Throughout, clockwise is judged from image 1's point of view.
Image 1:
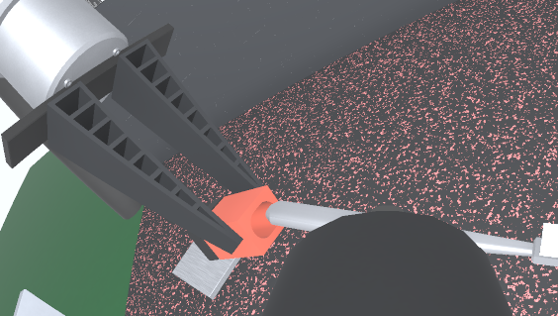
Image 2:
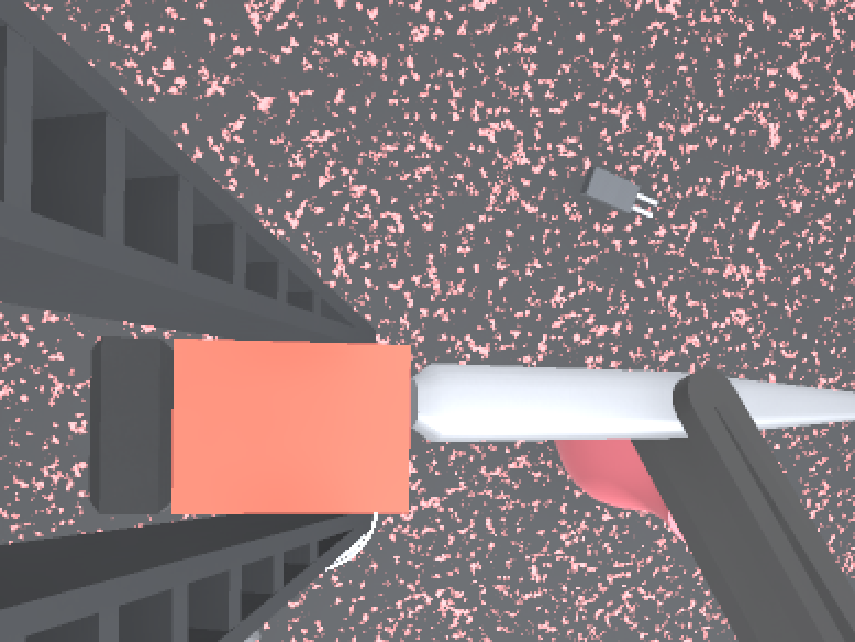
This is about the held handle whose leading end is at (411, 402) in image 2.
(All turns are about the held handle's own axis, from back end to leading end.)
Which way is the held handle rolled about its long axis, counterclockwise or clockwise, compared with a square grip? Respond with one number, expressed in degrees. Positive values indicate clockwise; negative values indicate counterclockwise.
-20
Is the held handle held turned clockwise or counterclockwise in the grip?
Counterclockwise
